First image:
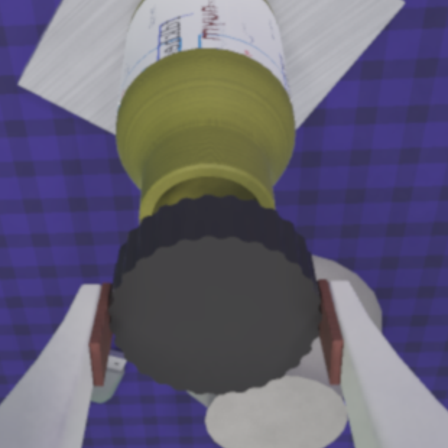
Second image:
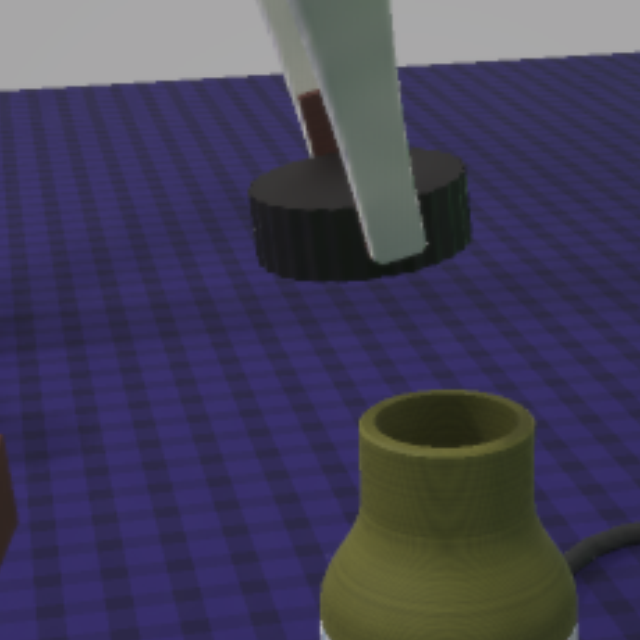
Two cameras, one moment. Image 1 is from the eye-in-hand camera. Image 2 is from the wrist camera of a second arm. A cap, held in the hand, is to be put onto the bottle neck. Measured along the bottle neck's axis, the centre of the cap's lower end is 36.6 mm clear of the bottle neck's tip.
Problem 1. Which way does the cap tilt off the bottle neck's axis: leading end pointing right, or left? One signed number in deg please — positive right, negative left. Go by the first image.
0

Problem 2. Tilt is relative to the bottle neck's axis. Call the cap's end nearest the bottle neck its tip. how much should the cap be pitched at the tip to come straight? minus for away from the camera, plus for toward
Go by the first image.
+5°

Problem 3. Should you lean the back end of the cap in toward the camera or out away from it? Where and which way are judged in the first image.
away

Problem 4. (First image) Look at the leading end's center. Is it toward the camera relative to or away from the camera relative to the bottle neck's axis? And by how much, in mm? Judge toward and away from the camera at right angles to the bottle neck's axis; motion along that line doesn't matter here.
toward, 15.4 mm
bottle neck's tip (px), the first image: (207, 221)
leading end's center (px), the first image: (213, 277)
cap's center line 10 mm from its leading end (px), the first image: (214, 310)
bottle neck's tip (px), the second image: (446, 419)
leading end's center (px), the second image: (364, 246)
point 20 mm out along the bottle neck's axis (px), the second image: (445, 323)
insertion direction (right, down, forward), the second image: [0.02, 0.94, 0.34]
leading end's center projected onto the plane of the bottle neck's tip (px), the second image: (369, 425)
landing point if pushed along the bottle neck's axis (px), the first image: (210, 172)

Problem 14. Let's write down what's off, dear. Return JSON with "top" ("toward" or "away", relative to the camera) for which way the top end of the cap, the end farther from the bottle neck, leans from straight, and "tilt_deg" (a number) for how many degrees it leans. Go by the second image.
{"top": "toward", "tilt_deg": 2}

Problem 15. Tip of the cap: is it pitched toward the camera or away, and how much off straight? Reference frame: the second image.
Away, 2°
